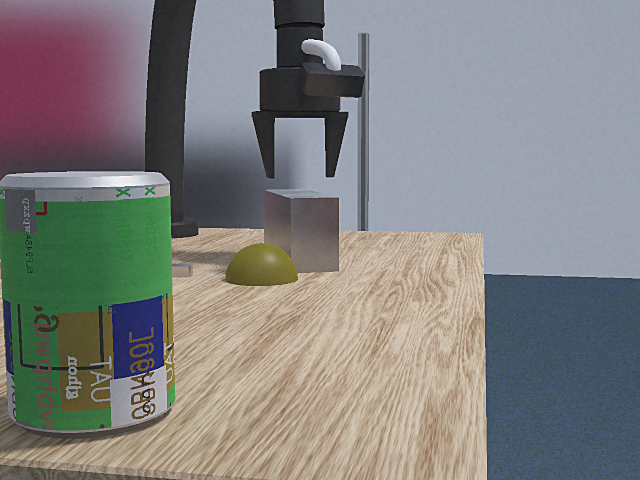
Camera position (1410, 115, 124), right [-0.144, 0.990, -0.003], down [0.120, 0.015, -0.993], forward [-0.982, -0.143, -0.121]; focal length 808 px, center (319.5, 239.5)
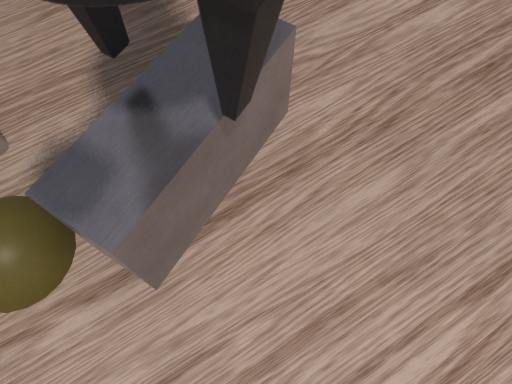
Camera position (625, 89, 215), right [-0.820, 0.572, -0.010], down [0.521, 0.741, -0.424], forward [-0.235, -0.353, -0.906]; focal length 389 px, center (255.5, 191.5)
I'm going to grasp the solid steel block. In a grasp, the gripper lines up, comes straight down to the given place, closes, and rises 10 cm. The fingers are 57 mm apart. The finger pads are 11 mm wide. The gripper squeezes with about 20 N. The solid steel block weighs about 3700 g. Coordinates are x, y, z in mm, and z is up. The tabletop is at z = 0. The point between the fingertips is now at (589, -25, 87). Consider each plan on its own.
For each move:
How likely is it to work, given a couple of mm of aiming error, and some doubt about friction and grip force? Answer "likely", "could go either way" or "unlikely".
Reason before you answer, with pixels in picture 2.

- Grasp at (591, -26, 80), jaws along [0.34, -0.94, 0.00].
Open fingertips: (123, 60) and (223, 119)
Their height above the table: 80 mm
Way in: clear.
Between the pads: nothing. They close 9 mm short of it.
Answer: unlikely

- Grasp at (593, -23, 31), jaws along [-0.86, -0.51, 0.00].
Open fingertips: (165, 196) and (215, 114)
Their height above the table: 31 mm
Way in: a finger hits the solid steel block at (202, 54).
Answer: unlikely
